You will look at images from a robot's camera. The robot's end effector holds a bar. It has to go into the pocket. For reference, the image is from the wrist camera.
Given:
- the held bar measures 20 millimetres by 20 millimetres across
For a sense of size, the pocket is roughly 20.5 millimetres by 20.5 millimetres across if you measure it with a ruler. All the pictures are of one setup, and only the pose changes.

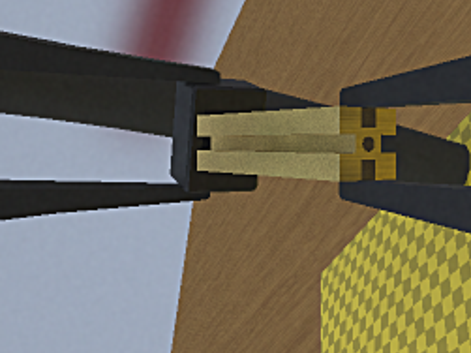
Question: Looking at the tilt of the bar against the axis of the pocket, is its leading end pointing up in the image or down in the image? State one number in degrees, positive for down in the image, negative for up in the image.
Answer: 12
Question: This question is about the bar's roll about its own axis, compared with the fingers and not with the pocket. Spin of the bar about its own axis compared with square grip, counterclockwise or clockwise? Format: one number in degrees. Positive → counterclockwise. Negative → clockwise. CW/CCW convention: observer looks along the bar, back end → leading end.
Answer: 0
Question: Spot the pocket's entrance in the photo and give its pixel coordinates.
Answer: (226, 134)
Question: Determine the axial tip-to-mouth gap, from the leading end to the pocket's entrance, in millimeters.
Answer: 34 mm

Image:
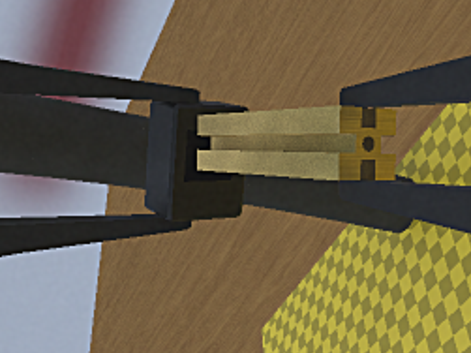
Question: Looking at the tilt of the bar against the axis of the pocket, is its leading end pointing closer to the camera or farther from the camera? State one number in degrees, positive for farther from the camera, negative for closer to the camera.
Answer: 2
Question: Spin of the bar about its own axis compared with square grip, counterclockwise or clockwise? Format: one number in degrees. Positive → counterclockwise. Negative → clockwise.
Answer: -1
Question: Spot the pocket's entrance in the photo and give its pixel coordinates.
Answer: (209, 155)
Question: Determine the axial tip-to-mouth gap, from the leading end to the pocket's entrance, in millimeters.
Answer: 18 mm

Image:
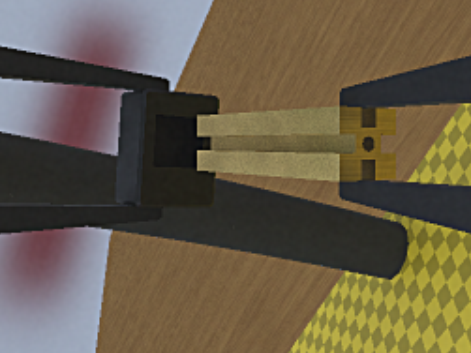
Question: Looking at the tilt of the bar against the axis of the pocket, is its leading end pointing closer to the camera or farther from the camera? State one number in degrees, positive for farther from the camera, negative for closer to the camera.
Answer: 0
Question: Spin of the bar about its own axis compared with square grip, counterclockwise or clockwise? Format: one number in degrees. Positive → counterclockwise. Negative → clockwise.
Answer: 0
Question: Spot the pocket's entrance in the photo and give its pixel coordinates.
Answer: (179, 141)
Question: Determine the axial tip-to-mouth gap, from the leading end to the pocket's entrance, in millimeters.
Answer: 27 mm

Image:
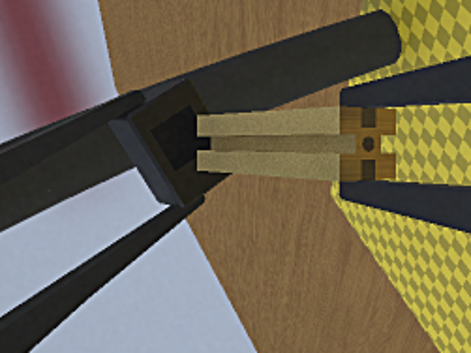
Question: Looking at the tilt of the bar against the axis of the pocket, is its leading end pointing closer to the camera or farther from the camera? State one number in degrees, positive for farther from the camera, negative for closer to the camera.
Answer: 1
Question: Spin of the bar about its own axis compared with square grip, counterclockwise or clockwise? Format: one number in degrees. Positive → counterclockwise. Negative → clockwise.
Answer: 0
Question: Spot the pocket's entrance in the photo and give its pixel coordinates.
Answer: (182, 138)
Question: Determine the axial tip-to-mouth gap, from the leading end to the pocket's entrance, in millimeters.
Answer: 40 mm

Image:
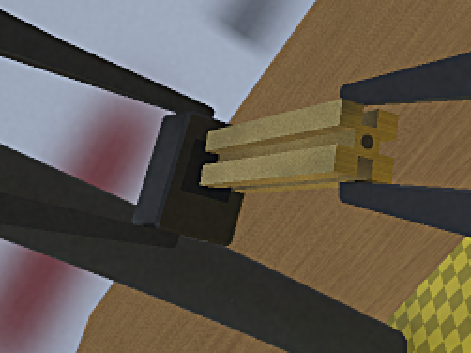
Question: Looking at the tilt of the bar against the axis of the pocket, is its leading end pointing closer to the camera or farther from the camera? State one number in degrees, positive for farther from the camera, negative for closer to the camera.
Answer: 1
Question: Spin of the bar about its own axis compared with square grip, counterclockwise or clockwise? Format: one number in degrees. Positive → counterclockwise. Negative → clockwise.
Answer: -11
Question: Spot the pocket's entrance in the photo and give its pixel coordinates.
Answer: (211, 171)
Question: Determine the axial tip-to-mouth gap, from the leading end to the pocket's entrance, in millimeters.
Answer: 12 mm

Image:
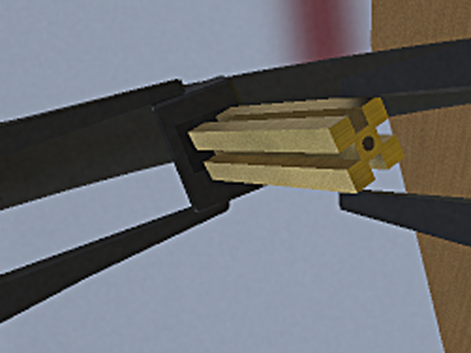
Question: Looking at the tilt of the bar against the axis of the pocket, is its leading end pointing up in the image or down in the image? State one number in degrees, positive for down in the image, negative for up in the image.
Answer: 7
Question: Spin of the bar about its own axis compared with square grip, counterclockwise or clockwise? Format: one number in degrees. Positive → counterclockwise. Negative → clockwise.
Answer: 29
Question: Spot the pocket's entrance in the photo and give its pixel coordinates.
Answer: (209, 140)
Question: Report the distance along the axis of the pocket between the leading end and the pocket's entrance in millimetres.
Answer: Unclear when looking along the axis: roughly 2 to 31 mm. A look from the side would help.

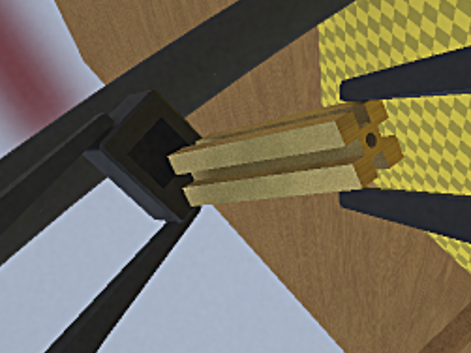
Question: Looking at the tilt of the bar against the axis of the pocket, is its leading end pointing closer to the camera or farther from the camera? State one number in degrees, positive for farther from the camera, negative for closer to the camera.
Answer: -5
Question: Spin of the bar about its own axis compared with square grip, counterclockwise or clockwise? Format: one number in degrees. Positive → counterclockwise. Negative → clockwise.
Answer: 24
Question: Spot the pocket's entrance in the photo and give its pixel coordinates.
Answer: (162, 152)
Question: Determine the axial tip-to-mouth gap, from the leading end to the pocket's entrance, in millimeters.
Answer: 32 mm

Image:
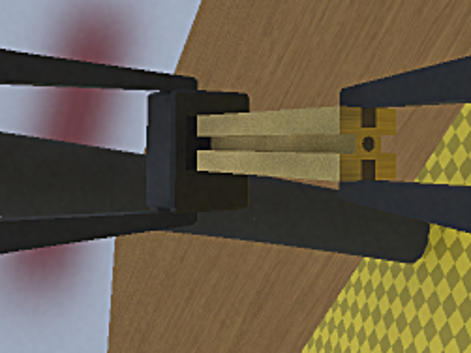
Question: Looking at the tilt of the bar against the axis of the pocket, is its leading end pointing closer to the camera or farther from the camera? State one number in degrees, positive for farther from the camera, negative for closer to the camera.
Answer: 0
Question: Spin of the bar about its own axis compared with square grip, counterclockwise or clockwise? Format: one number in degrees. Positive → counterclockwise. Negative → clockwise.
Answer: 0
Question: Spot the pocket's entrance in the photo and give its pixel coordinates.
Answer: (211, 143)
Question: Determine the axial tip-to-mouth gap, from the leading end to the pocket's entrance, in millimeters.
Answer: 9 mm
